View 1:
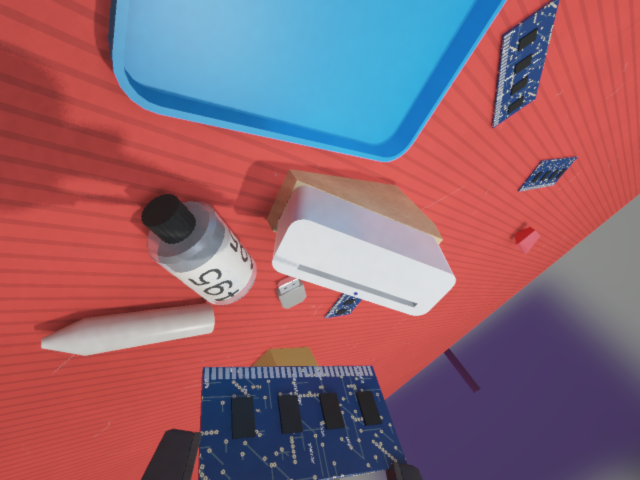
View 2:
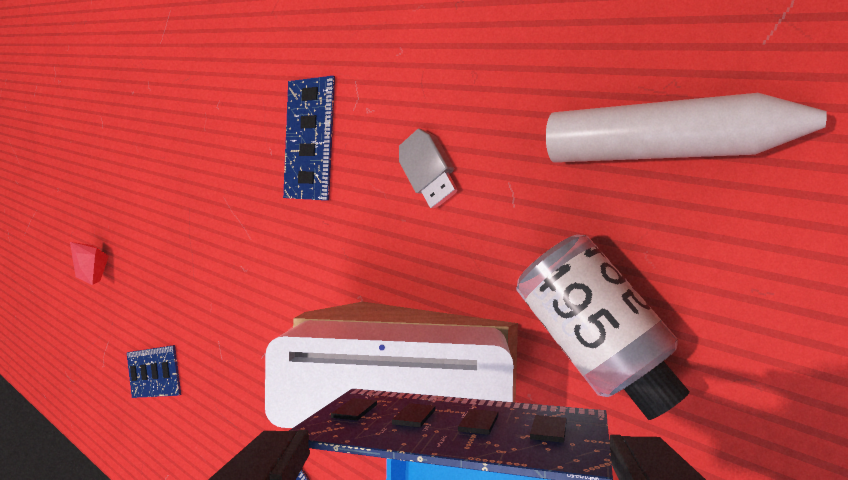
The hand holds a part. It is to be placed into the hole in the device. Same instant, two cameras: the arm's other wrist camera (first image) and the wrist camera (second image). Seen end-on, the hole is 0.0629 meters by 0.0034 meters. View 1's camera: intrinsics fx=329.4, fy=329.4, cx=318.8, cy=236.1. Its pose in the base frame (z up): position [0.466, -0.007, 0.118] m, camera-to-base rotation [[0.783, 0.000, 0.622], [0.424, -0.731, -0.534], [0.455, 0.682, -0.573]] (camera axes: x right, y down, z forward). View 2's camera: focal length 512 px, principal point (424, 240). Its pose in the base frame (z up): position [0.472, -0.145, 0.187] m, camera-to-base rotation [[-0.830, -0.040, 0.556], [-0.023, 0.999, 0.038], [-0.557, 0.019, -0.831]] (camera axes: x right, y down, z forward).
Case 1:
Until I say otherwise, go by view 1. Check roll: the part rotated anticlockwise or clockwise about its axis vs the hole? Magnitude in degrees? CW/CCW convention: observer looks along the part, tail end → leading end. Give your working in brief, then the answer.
Across its leading end, its midline runs from (206, 367) to (369, 366)
Matched to the hole, that would run from (206, 365) to (367, 367)
So it's rolled about 2° anticlockwise
Answer: 2° anticlockwise
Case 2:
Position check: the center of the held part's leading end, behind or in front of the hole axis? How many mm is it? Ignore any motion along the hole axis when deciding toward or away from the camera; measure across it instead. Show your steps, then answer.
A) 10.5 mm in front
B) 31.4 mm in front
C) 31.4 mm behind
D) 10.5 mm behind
View 1: leading end at (296, 366), hole at (360, 287)
View 2: leading end at (469, 401), hole at (381, 360)
Let g be the gap along the axis, d the offset away from view 1's camera, and s the offset to the right in view 1
s ≈ -27.0 mm
In view 1 it looks 23.3 mm out along the axis: 0.72 g + 0.69 d + 0.08 s = 23.3
In view 2 it looks 22.8 mm across the axis (right is positive): -0.86 d - 0.51 s = 22.8
Solving: g = 45.4 mm, d = -10.5 mm
Answer: A
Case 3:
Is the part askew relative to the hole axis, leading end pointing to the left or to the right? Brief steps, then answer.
Leading end at (296, 366)
30 mm back along its center line: (315, 470)
If it were straight, that would be at (292, 470)
The difference has a component of 21.3 px to the right
At about 3.7 px/mm, that's 21.3 / 3.7 = 5.8 mm
Its tail end leans asin(5.8 / 30) = 11° that way, so its leading end points to the left
Answer: left
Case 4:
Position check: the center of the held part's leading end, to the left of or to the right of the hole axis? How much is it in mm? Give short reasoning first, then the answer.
Leading end at (296, 366), hole at (360, 287)
Gap along the axis ≈ 45.5 mm
Pushed straight in, it lands at (300, 274)
Its miss has a component of 59.0 px to the left
Scale that way ≈ 2.18 px/mm
Offset = 59.0 / 2.18 = 27.1 mm
Answer: 27.1 mm left
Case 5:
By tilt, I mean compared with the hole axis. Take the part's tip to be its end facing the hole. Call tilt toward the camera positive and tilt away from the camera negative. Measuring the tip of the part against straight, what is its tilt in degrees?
+7°
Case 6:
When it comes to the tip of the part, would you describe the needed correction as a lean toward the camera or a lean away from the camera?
Away
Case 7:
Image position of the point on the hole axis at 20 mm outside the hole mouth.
(365, 321)
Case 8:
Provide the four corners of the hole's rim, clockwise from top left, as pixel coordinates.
(299, 263), (418, 303), (414, 307), (296, 269)
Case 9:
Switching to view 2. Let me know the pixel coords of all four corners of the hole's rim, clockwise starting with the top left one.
(289, 351), (477, 360), (477, 370), (288, 361)
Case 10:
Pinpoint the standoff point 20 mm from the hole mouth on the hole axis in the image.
(370, 379)
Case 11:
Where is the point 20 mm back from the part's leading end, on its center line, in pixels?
(447, 433)
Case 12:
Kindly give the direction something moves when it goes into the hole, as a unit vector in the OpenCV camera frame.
[0.08, -0.04, 1.00]
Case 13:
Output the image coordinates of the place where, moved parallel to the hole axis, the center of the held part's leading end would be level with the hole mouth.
(469, 352)
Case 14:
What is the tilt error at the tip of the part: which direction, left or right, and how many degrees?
Right, 13°
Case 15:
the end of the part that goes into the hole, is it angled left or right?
right
